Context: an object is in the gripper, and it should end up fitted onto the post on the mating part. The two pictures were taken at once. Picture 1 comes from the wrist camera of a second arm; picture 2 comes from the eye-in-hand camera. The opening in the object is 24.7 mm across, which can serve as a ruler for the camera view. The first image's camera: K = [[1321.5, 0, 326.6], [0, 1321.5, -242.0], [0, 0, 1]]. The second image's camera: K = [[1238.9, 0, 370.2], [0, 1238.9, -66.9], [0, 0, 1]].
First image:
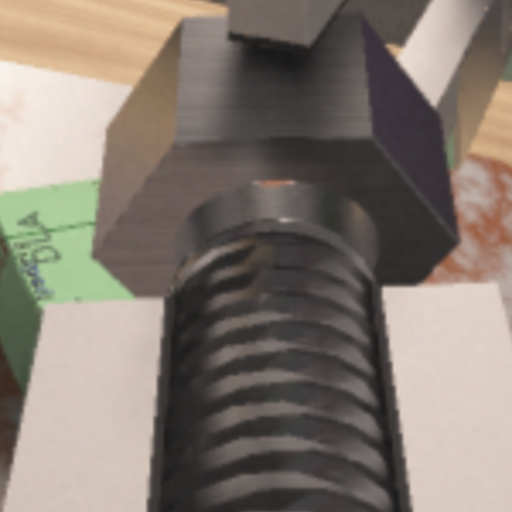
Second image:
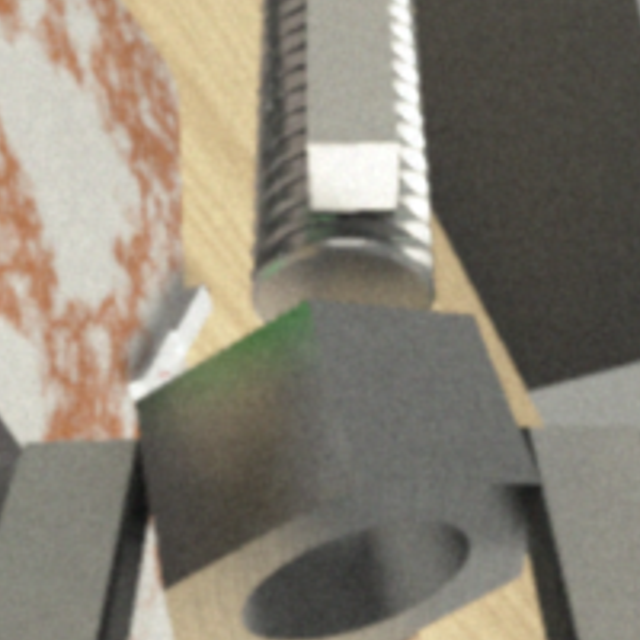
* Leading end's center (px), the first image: (276, 251)
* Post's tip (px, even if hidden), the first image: (273, 303)
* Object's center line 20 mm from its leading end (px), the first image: (274, 124)
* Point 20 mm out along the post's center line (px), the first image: (270, 190)
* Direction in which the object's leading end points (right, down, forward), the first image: [0.05, 0.53, -0.85]
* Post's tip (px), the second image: (343, 302)
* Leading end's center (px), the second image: (310, 406)
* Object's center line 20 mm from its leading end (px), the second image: (357, 579)
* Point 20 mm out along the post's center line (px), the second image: (347, 459)
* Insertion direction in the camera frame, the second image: [-0.04, -0.66, 0.75]
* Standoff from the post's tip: 13.8 mm
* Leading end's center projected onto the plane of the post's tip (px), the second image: (310, 301)
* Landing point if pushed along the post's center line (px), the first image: (279, 334)
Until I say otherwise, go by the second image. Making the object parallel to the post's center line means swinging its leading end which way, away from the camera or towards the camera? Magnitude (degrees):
Towards, 1°
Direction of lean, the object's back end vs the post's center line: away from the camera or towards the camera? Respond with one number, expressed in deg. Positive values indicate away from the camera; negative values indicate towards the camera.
-1
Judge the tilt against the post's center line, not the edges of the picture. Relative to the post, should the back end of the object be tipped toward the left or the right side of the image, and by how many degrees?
Toward the left side, 14 degrees
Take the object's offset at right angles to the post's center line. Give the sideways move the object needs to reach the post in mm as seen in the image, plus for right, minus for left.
+4.1 mm
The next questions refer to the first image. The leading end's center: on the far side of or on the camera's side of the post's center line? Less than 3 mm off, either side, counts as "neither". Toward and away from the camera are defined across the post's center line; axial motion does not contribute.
Far side
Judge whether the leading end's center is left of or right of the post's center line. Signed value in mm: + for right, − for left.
0.6
